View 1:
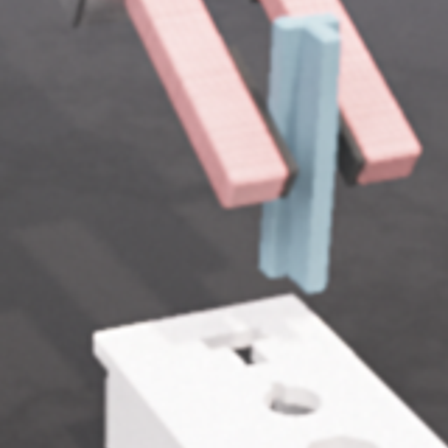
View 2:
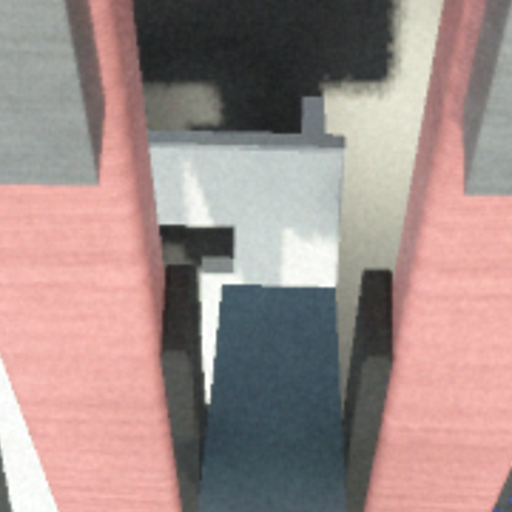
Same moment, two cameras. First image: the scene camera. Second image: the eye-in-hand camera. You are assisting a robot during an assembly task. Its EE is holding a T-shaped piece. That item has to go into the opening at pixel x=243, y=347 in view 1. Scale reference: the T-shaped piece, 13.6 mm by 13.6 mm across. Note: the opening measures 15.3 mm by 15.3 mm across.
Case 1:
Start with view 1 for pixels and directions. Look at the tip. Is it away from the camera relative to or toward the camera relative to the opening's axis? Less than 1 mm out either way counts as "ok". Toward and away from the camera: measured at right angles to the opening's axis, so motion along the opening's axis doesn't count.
Away

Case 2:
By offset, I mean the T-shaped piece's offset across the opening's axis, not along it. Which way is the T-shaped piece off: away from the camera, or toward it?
away

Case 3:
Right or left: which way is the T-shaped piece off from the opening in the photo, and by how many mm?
Right, 11.6 mm

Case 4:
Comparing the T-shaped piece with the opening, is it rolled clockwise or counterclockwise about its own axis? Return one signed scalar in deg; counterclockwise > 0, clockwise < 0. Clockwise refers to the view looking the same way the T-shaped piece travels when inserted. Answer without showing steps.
0

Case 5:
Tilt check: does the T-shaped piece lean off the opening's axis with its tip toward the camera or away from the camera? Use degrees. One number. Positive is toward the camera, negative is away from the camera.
0
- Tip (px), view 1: [301, 279]
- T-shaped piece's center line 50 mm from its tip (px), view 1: [315, 69]
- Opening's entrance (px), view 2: [177, 283]
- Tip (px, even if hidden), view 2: [277, 335]
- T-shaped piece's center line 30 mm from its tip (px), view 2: [273, 478]
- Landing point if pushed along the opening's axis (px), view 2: [278, 281]
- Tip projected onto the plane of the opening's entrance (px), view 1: [297, 335]

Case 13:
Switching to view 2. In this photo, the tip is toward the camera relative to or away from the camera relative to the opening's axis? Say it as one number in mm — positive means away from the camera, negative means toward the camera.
-1.9

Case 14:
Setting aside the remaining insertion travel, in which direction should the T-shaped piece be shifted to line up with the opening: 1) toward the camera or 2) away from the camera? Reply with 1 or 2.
2
